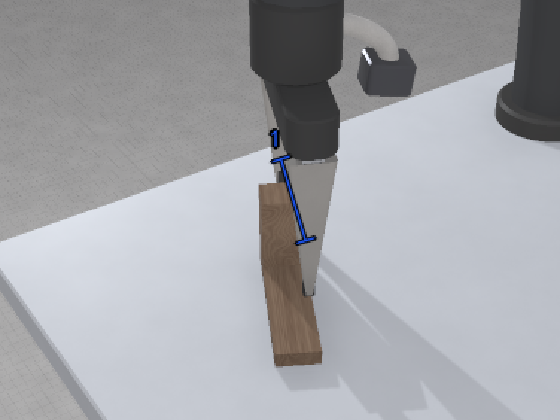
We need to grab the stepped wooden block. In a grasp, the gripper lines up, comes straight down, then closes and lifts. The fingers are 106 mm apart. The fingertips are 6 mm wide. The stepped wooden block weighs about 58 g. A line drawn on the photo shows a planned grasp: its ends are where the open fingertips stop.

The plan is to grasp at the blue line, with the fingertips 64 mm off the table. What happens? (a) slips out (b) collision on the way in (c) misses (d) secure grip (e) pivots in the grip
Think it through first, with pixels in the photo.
Open fingertips: (280, 159) and (305, 240)
Way in: clear.
The fingers overlap it by 5 mm from their tips.
Width at the pads: 26 mm
Once gripped, the pads press on it head-on.
Weight: about 58 g
Center of mass: (285, 261), 25 mm horizontally from the middle of where it's gripped
The pads can hold that.
Answer: d
